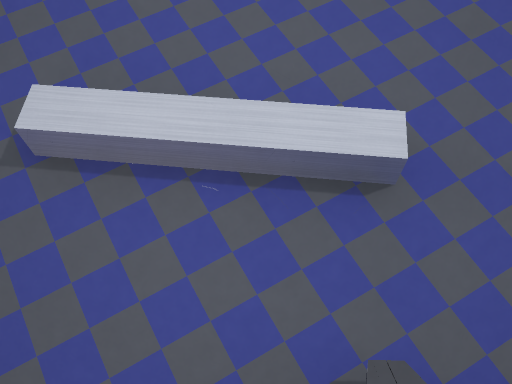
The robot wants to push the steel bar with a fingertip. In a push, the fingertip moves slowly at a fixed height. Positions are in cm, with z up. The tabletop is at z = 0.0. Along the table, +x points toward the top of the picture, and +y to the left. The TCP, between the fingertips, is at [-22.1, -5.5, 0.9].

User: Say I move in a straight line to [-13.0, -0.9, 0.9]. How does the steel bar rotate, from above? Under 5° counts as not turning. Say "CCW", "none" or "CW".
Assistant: CCW
